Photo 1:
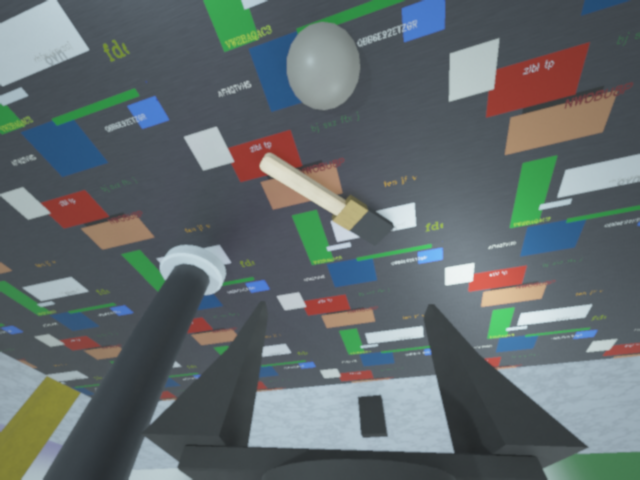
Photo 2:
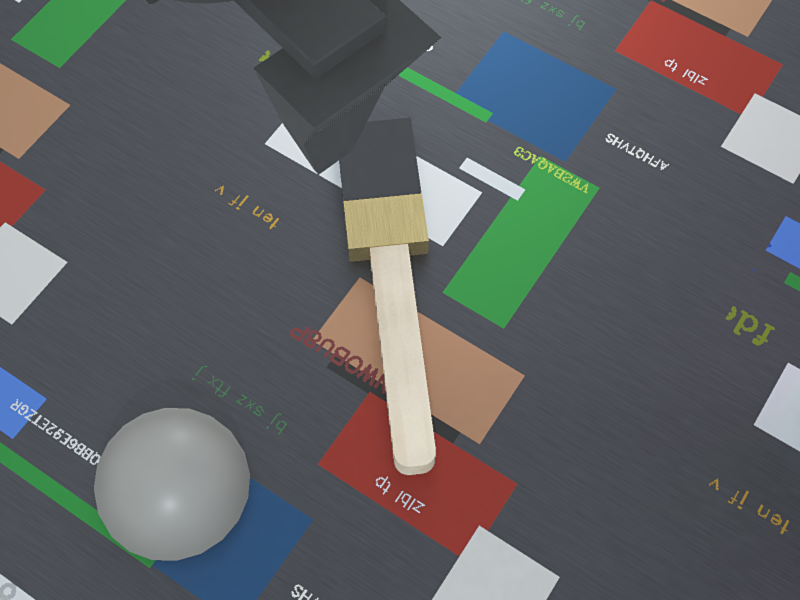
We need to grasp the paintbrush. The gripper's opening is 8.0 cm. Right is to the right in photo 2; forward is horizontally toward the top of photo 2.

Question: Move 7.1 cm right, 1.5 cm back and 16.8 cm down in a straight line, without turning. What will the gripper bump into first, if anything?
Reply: Nothing
